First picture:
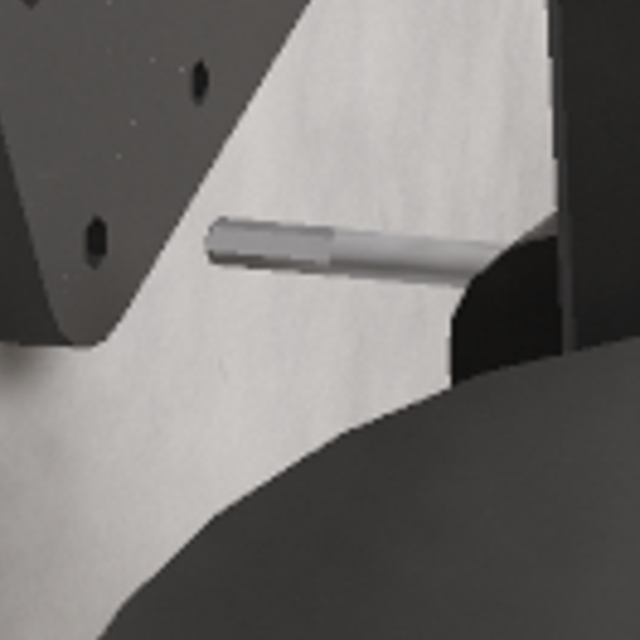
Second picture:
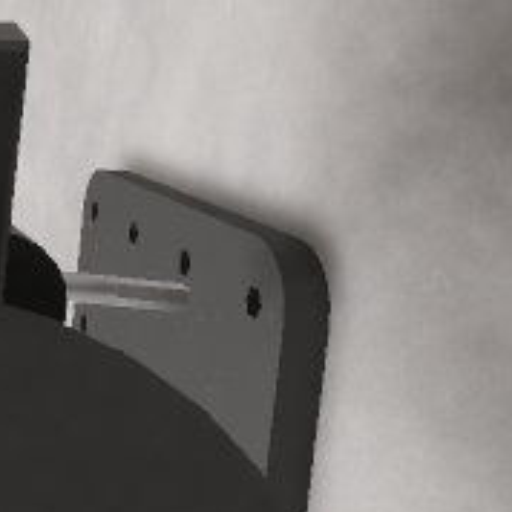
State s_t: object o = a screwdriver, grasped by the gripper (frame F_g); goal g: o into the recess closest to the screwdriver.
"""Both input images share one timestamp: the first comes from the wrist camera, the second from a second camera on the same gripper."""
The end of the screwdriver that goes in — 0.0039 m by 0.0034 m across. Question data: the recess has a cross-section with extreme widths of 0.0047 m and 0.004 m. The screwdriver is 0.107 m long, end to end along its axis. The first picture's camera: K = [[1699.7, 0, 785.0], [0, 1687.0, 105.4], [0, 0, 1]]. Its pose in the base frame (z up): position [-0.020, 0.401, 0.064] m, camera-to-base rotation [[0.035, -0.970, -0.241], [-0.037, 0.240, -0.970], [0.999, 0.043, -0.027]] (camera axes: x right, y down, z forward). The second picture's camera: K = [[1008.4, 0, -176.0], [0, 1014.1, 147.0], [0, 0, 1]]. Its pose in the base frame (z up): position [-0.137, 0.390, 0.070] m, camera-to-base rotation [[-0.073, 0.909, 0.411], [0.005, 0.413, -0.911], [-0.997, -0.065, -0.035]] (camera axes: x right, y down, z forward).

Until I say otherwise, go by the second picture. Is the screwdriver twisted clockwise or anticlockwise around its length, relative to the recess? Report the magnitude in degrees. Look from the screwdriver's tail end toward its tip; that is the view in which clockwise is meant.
Hard to tell from this view: probably between 38° clockwise and 10° clockwise. I'd look again from closer, or from another side.

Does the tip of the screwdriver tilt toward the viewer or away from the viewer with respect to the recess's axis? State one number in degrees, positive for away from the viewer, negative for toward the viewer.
2
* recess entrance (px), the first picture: (95, 243)
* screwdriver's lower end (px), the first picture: (212, 240)
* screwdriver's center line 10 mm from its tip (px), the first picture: (336, 252)
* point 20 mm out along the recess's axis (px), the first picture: (344, 254)
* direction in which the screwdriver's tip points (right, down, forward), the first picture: [-1.00, -0.09, 0.02]
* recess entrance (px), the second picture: (253, 302)
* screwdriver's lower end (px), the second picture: (184, 298)
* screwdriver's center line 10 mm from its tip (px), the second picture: (112, 290)
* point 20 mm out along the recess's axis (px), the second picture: (108, 293)
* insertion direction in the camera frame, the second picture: [1.00, 0.06, 0.03]
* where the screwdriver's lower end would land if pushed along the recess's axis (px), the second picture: (250, 302)
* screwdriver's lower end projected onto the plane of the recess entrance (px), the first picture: (98, 235)
